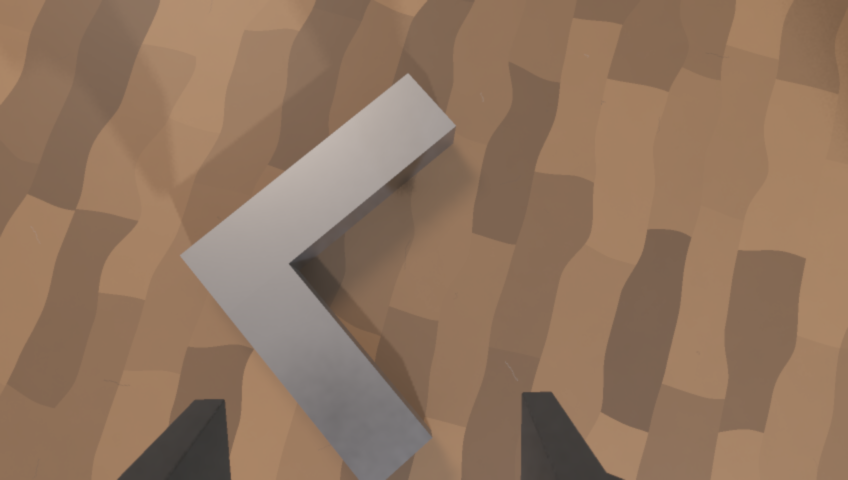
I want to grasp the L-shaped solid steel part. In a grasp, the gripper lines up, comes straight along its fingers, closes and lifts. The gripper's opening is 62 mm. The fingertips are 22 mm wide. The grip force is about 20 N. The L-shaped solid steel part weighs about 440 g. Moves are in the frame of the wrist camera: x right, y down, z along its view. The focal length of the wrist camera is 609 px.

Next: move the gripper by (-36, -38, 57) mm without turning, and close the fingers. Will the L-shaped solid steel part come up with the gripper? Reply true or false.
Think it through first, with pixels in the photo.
Open fingertips: (169, 259) and (372, 255)
Their height above the table: 9 mm
Way in: clear.
The fingers overlap it by 11 mm from their tips.
Width at the pads: 47 mm
Once gripped, the pads press on it about 25° from head-on.
Weight: about 440 g
Center of mass: (327, 269)
The pads can hold that.
Answer: true

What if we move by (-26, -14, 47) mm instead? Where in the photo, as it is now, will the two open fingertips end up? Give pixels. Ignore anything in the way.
(189, 344) and (404, 340)

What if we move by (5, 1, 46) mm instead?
(296, 395) and (511, 390)

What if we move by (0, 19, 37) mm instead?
(272, 468) and (499, 463)
